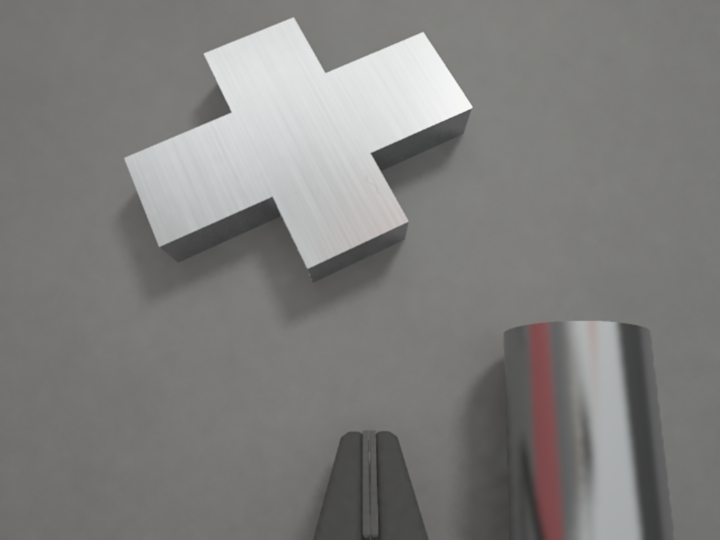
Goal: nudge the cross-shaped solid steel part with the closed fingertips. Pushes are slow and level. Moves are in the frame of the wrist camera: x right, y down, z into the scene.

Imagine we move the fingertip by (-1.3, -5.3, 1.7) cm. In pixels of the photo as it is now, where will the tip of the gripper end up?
(321, 225)

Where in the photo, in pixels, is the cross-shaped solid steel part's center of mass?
(303, 145)

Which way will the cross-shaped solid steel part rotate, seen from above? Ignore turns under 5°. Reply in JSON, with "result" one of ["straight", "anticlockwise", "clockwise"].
{"result": "straight"}

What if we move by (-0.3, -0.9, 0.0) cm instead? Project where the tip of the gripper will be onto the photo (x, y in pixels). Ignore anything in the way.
(355, 403)

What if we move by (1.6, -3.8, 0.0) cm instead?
(435, 280)
